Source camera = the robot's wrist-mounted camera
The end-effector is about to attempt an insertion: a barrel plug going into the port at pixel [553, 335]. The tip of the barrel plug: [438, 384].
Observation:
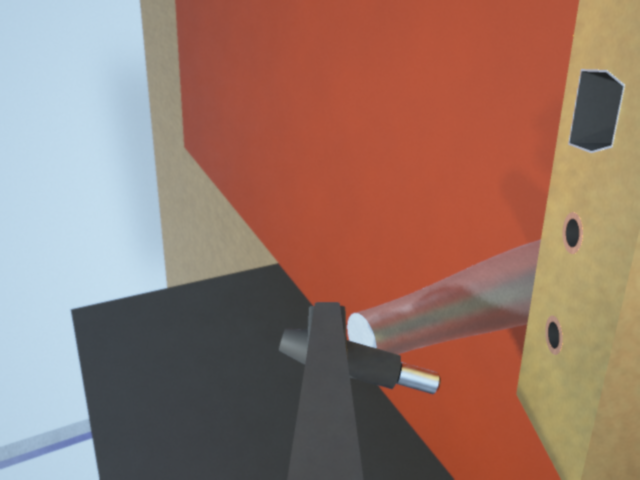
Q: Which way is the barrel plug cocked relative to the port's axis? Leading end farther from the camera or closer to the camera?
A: Farther
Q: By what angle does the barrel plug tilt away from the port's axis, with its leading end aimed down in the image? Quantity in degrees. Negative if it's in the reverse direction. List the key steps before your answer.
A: Leading end at [438, 384]
30 mm back along its center line: [322, 350]
If it were straight, that would be at [317, 382]
The difference has a component of 31.7 px up in the image
At about 4.12 px/mm, that's 31.7 / 4.12 = 7.7 mm
Its rear end leans asin(7.7 / 30) = 15° that way, so its leading end points down in the image
=> 15
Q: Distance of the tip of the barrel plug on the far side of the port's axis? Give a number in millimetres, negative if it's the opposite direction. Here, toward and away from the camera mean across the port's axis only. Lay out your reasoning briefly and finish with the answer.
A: Leading end at [438, 384], port at [553, 335]
Gap along the axis ≈ 21.9 mm
Pushed straight in, it lands at [527, 385]
Its miss has a component of 31.0 px farther from the camera
Scale that way ≈ 1.74 px/mm
Offset = 31.0 / 1.74 = 17.8 mm
=> 17.8
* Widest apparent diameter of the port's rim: 28 px
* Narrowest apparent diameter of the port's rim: 12 px
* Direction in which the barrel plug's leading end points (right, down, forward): [0.96, 0.28, -0.01]
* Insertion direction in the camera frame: [1.00, 0.00, -0.04]
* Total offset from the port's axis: 21.2 mm
